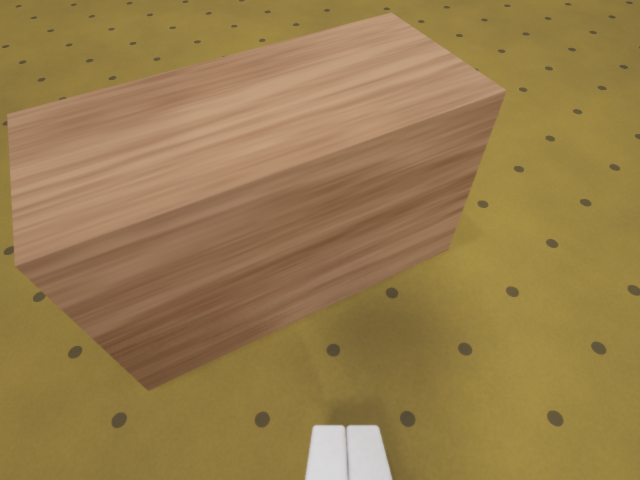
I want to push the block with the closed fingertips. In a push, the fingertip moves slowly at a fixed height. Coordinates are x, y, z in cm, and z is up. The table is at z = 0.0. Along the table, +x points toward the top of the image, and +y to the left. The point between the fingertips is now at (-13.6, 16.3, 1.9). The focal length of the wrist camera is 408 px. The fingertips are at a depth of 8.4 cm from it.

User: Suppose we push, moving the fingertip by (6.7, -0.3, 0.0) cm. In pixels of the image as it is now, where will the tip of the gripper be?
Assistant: (345, 207)

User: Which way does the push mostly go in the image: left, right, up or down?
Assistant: up

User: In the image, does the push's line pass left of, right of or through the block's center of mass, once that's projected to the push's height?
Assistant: Right of it

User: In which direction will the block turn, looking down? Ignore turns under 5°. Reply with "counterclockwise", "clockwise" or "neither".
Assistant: counterclockwise

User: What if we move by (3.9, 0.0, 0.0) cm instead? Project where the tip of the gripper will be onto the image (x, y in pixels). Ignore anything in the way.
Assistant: (340, 287)
